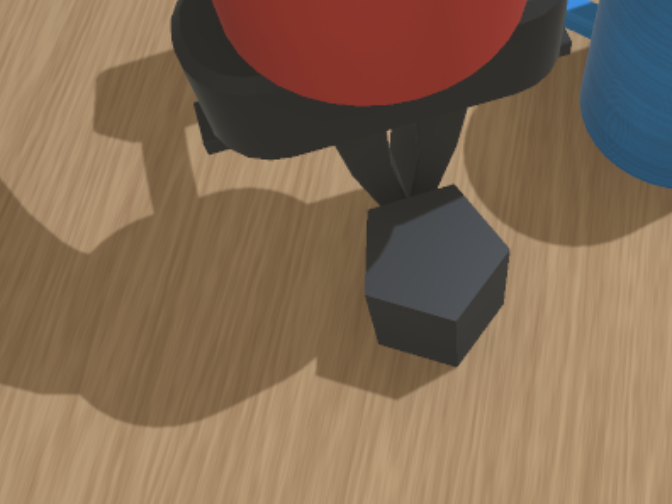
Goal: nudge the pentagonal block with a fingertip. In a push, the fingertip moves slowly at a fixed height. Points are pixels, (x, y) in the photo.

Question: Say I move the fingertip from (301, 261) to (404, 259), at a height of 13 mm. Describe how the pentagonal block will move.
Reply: It slides, and turns clockwise by about 20° (seen from above).
